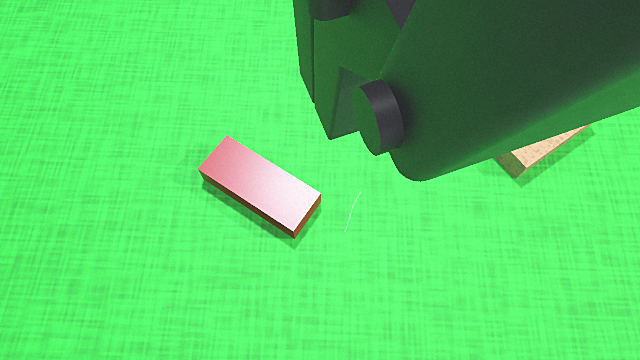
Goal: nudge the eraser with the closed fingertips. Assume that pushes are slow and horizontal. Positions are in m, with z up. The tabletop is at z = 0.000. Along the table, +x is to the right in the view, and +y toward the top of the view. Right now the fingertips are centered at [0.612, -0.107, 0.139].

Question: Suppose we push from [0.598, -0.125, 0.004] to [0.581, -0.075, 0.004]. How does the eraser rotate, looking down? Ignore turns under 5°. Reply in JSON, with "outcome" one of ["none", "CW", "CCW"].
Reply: {"outcome": "CCW"}
